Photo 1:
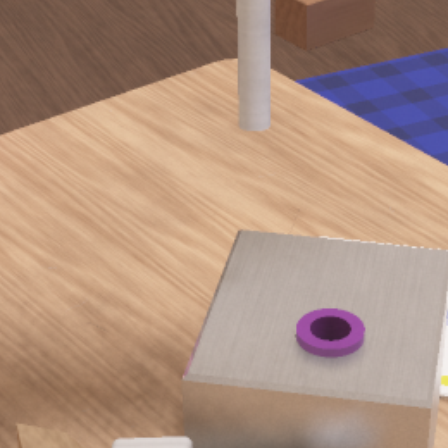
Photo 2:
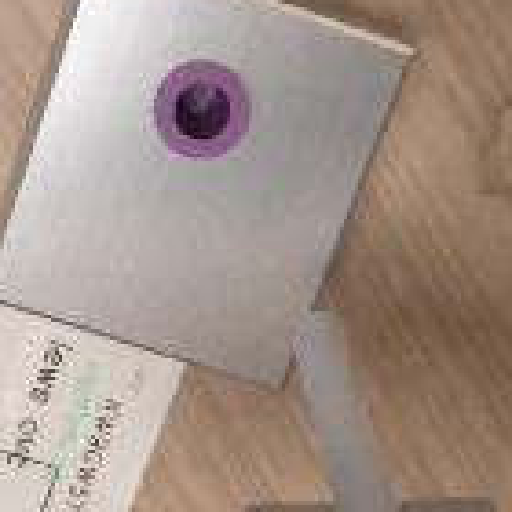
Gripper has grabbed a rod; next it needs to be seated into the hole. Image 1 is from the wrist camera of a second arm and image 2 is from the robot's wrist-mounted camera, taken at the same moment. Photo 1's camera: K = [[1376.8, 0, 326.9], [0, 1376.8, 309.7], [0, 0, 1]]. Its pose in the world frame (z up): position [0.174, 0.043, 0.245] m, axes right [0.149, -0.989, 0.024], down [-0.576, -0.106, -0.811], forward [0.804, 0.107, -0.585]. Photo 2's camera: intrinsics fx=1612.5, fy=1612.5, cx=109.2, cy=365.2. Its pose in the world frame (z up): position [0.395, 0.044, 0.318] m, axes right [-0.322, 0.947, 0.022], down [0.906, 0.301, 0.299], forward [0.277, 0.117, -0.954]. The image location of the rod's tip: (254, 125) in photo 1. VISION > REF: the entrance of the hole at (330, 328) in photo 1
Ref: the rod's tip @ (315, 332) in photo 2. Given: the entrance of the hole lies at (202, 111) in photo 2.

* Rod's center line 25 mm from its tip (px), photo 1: (253, 17)
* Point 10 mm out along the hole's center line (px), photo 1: (331, 292)
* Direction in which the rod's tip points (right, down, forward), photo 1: [-0.02, 0.88, 0.47]
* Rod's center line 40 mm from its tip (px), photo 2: (354, 465)
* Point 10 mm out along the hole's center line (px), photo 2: (207, 120)
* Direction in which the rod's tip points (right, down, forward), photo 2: [0.00, -0.42, 0.91]
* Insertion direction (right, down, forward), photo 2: [-0.02, -0.30, 0.95]
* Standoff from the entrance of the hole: 39.5 mm
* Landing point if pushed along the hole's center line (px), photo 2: (281, 266)
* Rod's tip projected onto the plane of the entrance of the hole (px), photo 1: (255, 270)

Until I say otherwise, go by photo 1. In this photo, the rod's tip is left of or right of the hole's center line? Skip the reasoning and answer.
Left

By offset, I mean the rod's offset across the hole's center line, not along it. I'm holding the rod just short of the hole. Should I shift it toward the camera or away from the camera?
I should shift it toward the camera.

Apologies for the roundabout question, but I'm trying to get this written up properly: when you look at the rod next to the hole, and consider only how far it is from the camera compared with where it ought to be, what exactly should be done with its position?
Move it closer to the camera

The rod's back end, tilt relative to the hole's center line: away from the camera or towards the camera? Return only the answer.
Away
